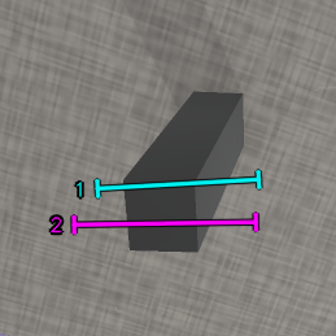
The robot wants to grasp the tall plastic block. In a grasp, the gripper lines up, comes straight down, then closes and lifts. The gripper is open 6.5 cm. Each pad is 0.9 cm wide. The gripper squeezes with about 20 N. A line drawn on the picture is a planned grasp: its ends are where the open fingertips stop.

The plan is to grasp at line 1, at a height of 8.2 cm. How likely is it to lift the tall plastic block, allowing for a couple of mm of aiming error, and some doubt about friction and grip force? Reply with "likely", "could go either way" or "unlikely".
likely
